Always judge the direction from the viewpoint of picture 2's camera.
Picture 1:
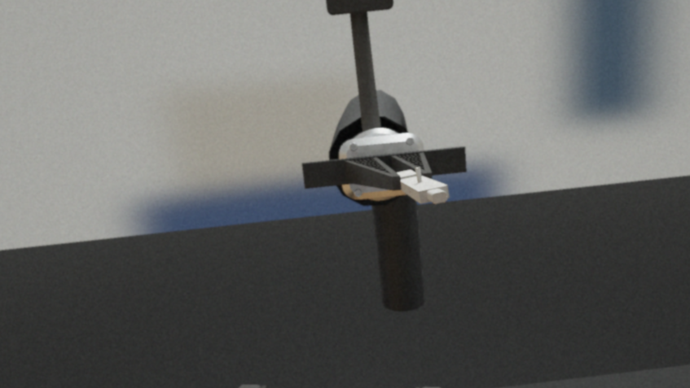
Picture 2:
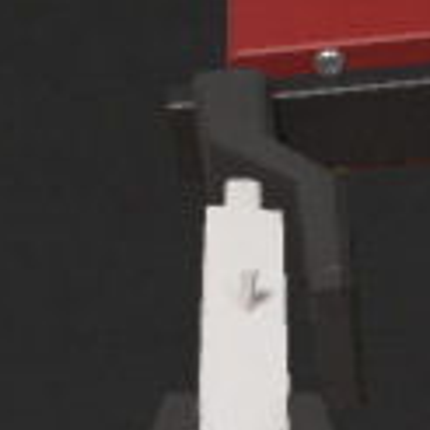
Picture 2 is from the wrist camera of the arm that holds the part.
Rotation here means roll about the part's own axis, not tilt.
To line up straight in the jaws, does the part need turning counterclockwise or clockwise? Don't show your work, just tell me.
counterclockwise
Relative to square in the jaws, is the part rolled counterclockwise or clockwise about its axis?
clockwise
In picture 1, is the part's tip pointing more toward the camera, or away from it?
toward
